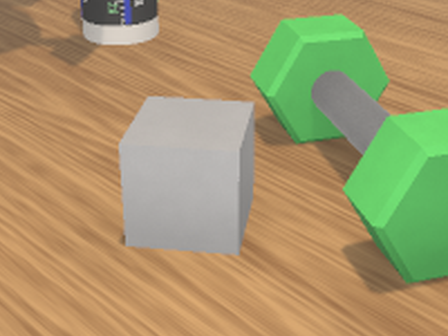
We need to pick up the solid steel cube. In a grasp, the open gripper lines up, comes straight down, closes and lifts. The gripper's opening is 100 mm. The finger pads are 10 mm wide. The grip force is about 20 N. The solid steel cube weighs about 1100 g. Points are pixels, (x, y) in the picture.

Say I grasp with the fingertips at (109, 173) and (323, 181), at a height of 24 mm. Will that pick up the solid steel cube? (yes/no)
yes
